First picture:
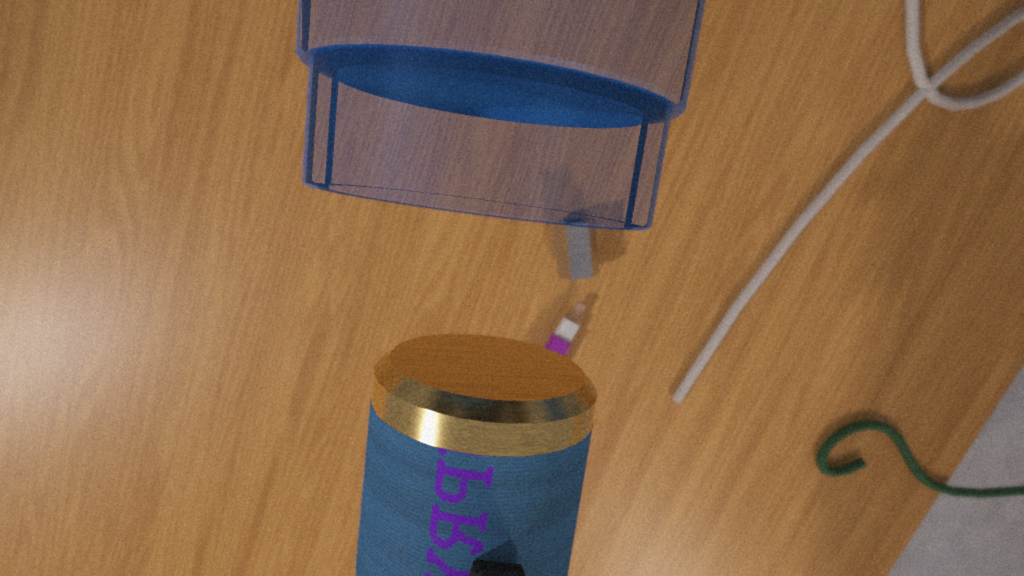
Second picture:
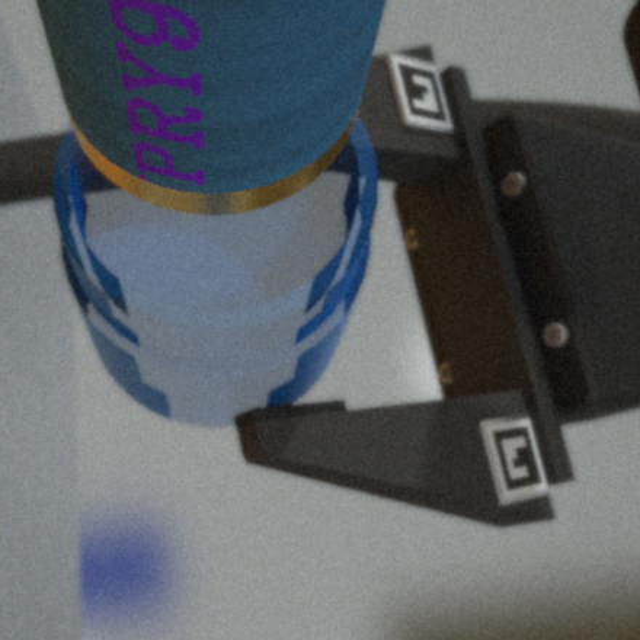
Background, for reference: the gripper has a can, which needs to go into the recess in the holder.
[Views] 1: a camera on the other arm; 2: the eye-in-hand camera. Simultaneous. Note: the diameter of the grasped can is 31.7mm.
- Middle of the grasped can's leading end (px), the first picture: [488, 362]
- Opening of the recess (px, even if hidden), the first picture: [481, 205]
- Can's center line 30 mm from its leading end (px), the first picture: [464, 549]
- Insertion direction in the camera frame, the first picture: [0.13, -0.97, -0.18]
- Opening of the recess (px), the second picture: [215, 176]
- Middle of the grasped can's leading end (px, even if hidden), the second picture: [212, 96]
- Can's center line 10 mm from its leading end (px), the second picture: [212, 29]
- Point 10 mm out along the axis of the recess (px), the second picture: [214, 132]
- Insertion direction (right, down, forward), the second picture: [0.00, 0.27, 0.96]
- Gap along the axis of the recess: 21.9 mm
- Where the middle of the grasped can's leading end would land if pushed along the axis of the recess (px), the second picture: [214, 201]
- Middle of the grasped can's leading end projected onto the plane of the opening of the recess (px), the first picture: [508, 208]
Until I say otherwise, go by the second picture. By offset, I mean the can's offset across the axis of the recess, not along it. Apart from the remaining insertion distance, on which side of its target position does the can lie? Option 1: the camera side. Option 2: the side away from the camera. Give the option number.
1
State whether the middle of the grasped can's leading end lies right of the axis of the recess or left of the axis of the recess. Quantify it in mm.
Left, 0.2 mm
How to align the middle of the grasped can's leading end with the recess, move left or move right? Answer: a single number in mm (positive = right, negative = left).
0.2
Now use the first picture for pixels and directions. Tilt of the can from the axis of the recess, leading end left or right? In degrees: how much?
0 degrees
